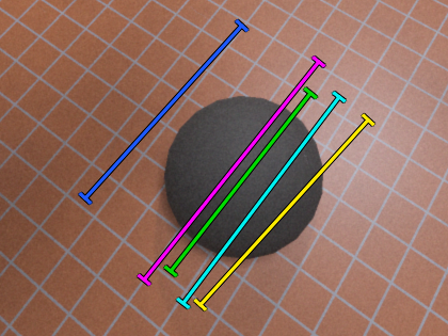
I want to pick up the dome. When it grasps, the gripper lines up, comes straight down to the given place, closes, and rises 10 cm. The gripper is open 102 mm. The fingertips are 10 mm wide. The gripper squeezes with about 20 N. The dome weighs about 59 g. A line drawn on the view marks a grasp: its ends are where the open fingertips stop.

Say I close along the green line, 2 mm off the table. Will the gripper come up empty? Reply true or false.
false
